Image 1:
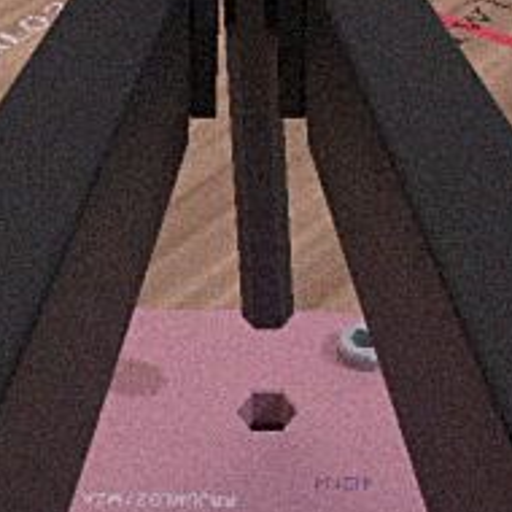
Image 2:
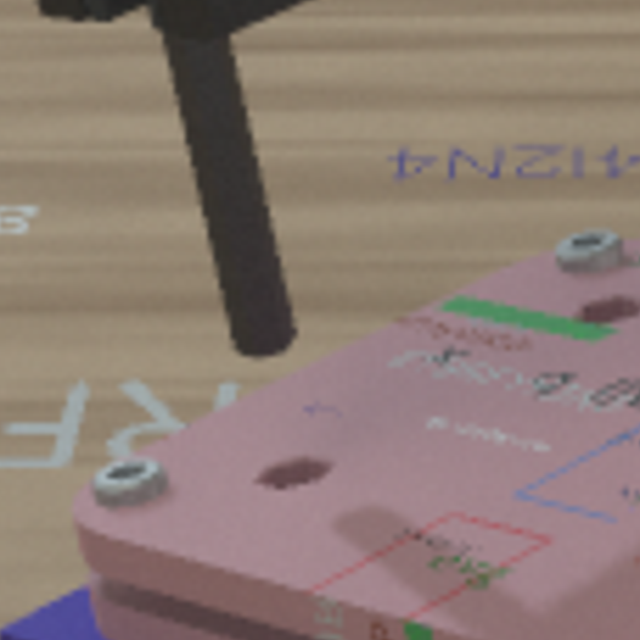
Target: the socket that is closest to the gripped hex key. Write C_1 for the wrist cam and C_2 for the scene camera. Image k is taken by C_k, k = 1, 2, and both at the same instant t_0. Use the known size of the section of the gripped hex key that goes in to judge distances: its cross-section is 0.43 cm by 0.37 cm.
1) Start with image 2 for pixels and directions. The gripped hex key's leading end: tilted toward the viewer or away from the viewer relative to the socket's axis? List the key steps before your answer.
If it were straight, the gripped hex key would be seen about 70° from end-on
It's seen about 65° from end-on
Its rear end leans 70 - 65 = 5° toward the viewer, so its leading end points away from the viewer
Answer: away

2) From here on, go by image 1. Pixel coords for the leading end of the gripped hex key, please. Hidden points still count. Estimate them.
(268, 318)

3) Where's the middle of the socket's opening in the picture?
(266, 409)

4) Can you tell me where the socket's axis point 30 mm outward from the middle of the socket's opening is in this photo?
(267, 94)

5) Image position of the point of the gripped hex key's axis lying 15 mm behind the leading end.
(258, 153)

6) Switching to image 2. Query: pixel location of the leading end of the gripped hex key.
(266, 346)

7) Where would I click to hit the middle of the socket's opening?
(294, 472)

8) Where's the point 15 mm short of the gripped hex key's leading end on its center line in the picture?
(220, 141)

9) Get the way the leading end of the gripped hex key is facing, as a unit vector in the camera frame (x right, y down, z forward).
[0.17, 0.93, 0.34]

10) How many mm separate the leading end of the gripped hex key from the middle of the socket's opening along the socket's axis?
9.1 mm

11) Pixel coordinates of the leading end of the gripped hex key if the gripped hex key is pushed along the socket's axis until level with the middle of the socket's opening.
(292, 472)

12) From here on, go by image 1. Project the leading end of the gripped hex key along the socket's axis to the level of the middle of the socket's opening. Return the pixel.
(267, 408)
